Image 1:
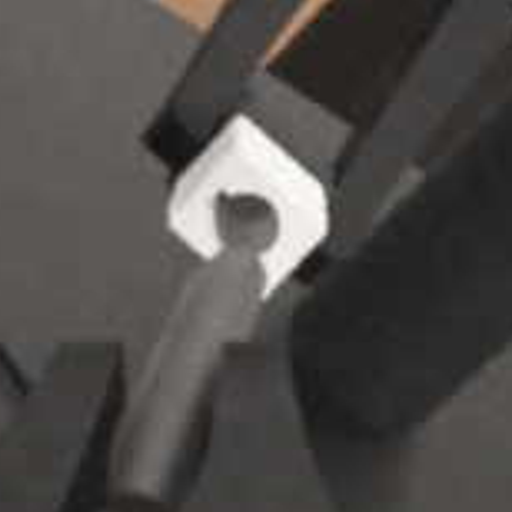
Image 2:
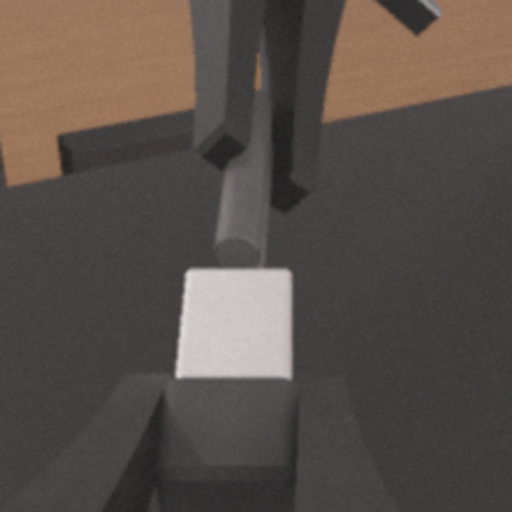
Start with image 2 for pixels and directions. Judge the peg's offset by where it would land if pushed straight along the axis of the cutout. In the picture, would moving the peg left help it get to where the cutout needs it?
No
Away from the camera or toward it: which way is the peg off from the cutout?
away
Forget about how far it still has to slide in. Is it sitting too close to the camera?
No
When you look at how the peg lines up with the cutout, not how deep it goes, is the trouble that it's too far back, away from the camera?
Yes
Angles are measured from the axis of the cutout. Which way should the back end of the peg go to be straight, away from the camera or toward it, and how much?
Toward the camera, 10.2 degrees.
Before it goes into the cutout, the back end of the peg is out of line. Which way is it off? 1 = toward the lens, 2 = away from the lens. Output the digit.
2
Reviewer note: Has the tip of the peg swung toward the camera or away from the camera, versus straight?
The tip has swung 10.2° toward the camera.
